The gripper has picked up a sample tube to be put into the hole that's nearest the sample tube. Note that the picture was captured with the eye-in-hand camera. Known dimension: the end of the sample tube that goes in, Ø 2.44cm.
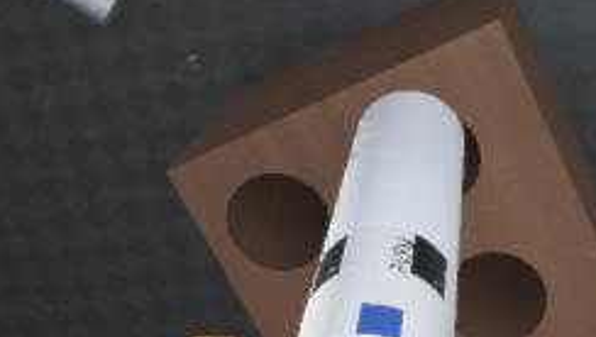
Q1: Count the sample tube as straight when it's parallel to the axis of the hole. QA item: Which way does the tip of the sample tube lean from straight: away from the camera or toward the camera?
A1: The tip leans 5° toward the camera.

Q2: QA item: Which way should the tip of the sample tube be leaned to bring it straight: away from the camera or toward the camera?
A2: The tip should be leaned 5° away from the camera.

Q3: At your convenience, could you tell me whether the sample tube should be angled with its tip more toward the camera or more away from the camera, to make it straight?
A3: Away

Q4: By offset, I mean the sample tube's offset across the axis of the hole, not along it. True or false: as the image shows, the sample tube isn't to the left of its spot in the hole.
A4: False

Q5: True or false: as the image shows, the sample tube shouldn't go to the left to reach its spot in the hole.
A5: True

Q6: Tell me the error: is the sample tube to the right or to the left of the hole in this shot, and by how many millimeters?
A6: To the left, 4.5 millimeters

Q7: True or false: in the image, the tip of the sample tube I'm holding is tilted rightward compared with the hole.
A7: False

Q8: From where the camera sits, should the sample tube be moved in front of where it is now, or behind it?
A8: behind

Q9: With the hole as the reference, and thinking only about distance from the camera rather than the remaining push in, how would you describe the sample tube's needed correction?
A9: Further from the camera

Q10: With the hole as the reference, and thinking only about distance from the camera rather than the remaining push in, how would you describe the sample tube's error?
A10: Closer to the camera than the target
